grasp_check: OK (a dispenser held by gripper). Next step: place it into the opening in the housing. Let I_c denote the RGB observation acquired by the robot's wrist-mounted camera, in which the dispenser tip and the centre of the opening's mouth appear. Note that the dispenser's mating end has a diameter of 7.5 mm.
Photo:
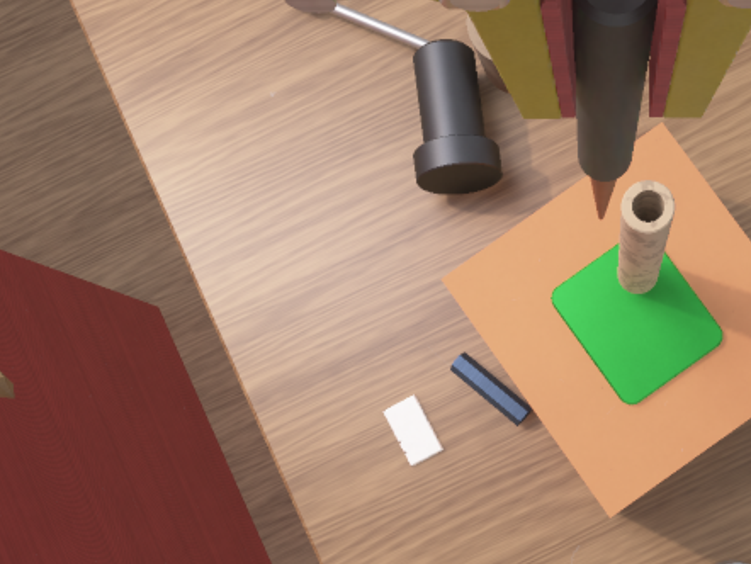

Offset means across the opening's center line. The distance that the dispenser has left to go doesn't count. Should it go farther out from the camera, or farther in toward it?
Farther out from the camera, 4.3 mm.
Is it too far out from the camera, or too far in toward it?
Too far in toward the camera, 4.3 mm.
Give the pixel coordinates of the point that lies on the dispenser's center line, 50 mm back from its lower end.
[604, 156]
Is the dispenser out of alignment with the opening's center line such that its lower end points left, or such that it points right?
left
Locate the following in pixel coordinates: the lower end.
[601, 216]
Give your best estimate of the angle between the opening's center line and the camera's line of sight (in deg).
18°
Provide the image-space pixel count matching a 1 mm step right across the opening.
3.9
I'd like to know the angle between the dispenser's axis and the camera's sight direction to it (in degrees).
13°
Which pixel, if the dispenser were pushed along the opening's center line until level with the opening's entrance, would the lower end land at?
[601, 219]
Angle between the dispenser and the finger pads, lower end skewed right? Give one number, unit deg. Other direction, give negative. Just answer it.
-1
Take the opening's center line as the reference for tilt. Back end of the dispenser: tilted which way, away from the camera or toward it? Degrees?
Toward the camera, 3°
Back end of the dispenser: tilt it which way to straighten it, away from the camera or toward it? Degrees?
Away from the camera, 3°
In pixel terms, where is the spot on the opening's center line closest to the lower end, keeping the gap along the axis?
[648, 203]
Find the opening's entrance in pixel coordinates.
[648, 206]
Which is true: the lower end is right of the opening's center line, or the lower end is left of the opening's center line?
left
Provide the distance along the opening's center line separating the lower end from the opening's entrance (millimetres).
2.6 mm
